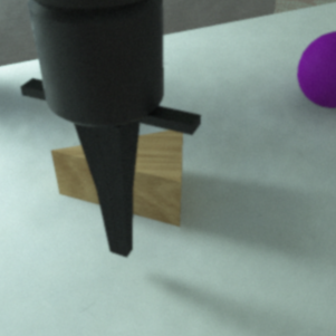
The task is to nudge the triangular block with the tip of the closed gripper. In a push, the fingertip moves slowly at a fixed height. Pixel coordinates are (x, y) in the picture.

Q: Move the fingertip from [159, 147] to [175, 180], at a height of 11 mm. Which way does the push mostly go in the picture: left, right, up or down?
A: down

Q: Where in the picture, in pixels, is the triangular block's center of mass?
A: [139, 175]

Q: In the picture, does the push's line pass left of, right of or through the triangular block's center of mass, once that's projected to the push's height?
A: Right of it

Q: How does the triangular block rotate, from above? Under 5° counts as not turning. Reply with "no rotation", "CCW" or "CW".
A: CW
